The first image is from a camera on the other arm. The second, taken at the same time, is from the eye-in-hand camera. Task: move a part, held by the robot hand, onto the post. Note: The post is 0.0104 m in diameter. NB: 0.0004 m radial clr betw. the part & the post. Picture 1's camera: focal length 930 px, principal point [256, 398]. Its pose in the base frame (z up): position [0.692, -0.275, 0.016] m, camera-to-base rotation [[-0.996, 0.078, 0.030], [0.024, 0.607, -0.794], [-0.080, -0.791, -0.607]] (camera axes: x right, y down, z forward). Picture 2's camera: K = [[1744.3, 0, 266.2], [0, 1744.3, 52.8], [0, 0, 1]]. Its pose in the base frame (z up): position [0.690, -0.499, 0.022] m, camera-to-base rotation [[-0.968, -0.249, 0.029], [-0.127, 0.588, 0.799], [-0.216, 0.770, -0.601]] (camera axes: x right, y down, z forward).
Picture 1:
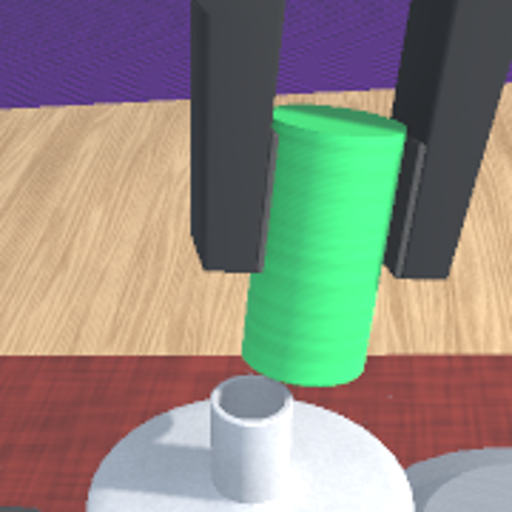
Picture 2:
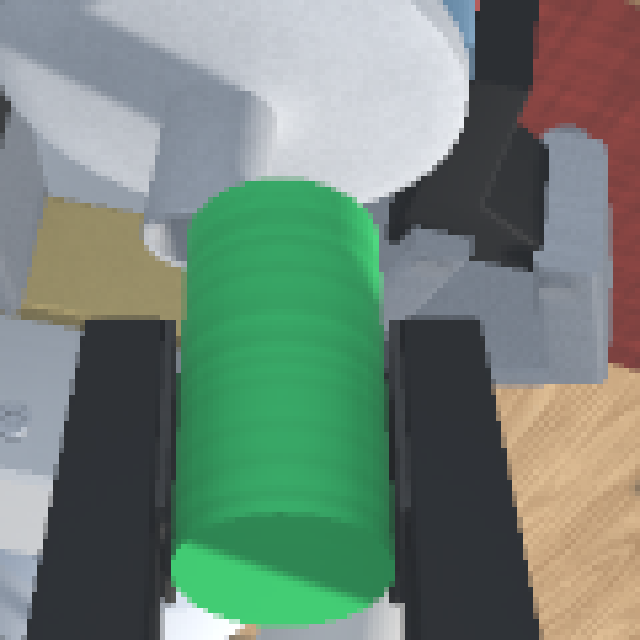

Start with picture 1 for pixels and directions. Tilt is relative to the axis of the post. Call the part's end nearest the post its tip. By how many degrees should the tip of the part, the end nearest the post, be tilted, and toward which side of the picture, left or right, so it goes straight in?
5° to the right
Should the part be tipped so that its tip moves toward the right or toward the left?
Its tip should move toward the right.
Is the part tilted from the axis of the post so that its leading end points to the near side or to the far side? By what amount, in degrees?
near side, 10°
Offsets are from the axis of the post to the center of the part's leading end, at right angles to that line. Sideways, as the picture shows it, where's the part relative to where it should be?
Too far right
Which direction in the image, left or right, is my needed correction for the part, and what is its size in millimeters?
Left, 6 mm
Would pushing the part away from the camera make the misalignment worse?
Yes
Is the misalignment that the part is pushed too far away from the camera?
Yes
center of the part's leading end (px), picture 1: [302, 359]
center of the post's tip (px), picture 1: [251, 398]
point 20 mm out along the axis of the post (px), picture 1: [252, 257]
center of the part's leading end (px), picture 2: [282, 239]
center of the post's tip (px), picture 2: [199, 243]
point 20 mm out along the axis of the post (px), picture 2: [161, 458]
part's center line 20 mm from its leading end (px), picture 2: [282, 445]
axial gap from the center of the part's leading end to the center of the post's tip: 2 mm
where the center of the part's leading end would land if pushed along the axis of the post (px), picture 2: [284, 222]
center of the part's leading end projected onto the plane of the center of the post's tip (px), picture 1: [301, 369]
